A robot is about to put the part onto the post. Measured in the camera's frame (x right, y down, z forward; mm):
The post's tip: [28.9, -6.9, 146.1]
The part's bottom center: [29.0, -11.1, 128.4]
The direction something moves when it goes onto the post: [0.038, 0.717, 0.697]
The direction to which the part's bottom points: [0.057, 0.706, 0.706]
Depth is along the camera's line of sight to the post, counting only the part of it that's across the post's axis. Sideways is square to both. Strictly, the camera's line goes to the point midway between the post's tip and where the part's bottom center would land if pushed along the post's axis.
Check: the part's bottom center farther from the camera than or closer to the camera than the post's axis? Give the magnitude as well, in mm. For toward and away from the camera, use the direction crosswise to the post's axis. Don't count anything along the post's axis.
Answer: closer, 9.3 mm
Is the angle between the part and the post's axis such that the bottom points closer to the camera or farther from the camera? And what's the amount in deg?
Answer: farther, 1 degree
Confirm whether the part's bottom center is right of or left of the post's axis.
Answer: right
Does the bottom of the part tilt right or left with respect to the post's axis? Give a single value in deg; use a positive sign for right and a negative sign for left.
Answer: 1
